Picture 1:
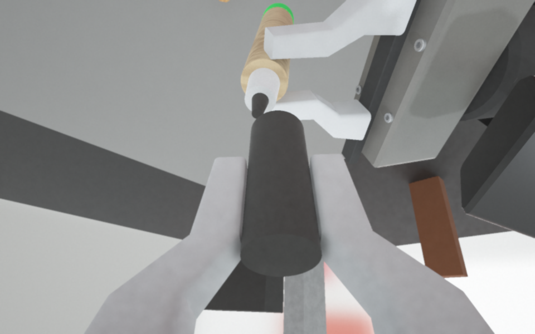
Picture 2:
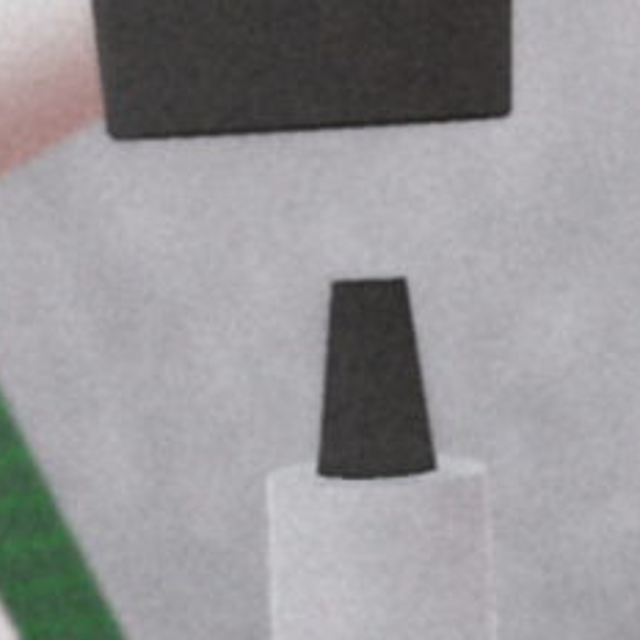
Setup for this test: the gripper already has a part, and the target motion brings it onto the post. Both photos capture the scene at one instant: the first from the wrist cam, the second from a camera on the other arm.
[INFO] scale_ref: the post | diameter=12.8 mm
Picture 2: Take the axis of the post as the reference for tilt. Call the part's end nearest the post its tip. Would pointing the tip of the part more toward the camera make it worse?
No
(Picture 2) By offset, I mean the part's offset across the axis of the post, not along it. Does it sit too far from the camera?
No.
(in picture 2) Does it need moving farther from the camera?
Yes.
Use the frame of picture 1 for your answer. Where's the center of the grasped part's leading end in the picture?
(277, 132)
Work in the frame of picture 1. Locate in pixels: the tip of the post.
(257, 114)
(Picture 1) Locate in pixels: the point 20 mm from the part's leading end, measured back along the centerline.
(278, 174)
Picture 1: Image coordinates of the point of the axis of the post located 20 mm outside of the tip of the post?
(249, 150)
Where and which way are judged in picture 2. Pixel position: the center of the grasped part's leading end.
(310, 130)
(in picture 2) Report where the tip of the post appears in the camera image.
(368, 278)
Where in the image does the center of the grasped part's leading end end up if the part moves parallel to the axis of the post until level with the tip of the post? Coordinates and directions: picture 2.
(319, 283)
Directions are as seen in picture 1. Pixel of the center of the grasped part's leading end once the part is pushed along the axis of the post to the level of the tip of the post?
(278, 122)
